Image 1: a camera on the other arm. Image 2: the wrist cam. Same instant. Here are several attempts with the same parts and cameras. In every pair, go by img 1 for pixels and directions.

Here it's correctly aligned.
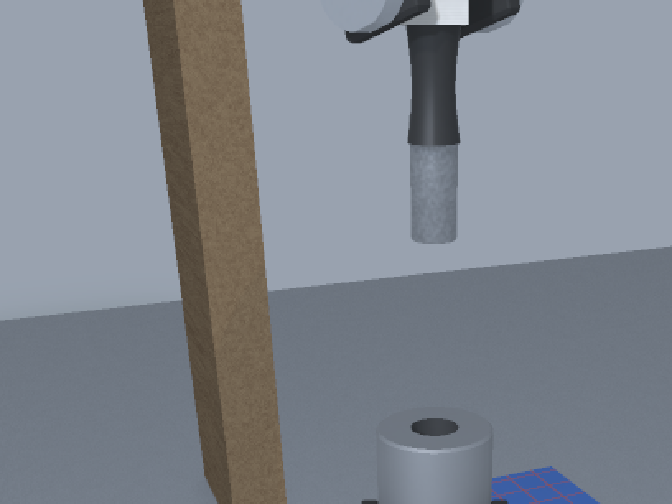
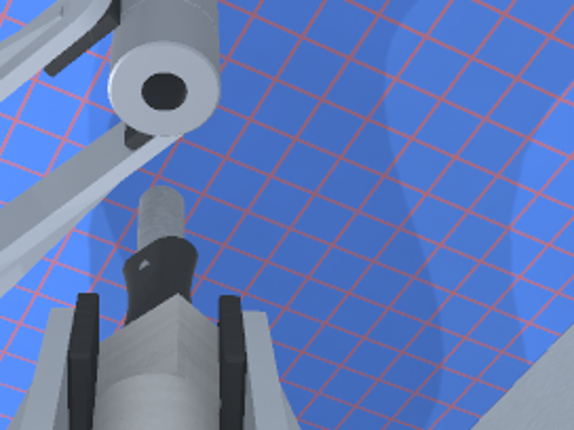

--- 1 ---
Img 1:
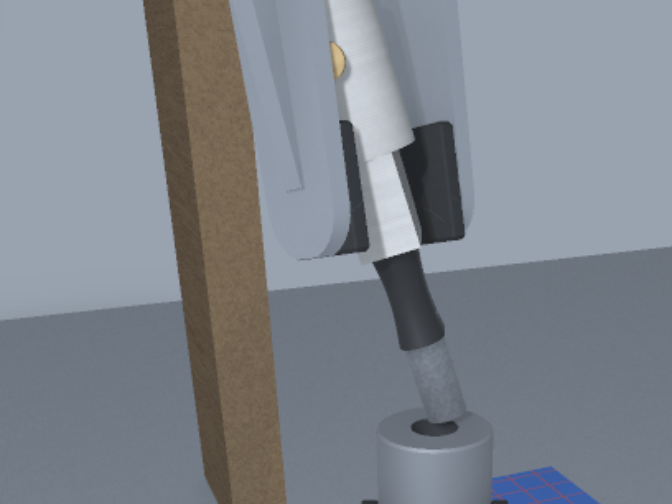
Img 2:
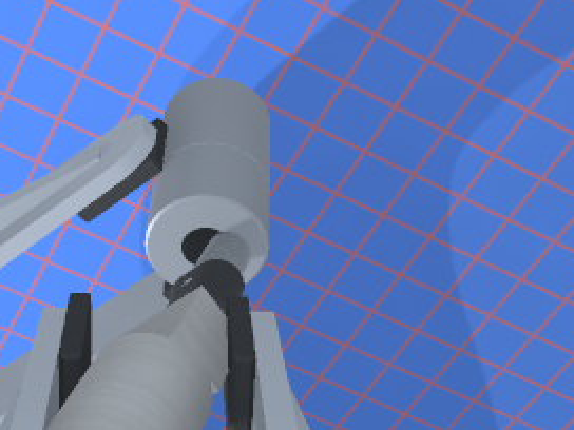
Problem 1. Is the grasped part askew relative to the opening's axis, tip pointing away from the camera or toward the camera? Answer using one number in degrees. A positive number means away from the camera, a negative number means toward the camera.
1
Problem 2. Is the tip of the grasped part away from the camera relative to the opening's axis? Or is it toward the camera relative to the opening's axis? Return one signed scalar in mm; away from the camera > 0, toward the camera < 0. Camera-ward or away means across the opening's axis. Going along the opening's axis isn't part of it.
2
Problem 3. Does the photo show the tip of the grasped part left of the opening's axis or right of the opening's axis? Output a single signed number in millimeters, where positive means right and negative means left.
2
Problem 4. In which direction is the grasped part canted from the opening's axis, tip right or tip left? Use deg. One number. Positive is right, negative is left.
17
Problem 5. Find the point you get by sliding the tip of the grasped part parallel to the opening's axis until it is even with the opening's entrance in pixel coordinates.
(447, 420)

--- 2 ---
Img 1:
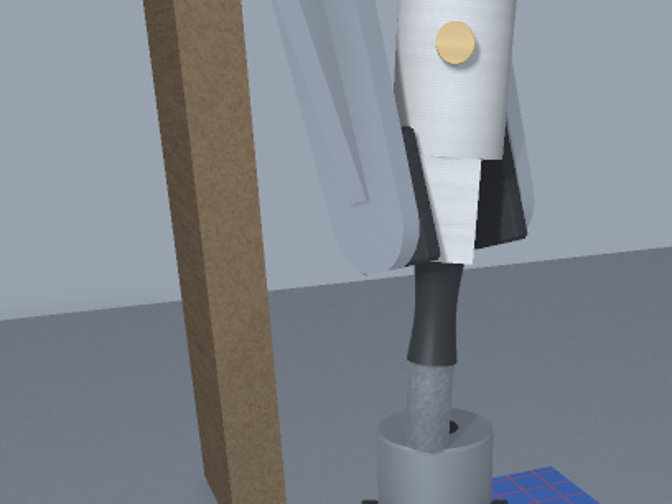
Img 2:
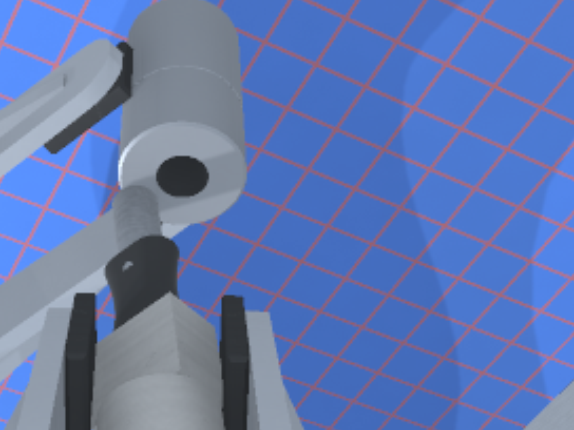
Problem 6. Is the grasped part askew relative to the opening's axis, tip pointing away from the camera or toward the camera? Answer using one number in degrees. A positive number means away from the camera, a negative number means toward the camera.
-4
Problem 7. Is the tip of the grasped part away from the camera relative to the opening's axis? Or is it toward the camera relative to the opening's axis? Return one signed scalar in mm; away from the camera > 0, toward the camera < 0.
-7
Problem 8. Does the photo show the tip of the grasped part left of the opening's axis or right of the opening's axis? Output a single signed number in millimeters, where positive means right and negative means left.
-1
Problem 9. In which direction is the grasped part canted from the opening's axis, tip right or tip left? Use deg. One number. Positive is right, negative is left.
-4
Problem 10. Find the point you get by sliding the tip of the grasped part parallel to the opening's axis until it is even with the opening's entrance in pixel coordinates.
(425, 447)
